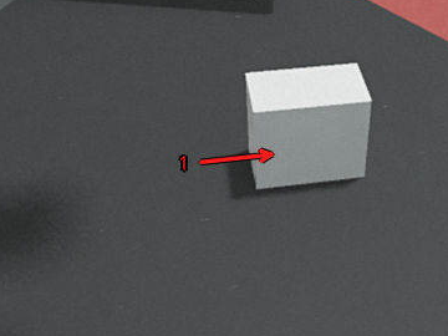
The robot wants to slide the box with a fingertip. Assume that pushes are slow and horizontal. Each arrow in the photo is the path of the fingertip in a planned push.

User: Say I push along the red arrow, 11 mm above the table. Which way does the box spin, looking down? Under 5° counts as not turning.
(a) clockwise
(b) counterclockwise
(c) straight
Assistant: c
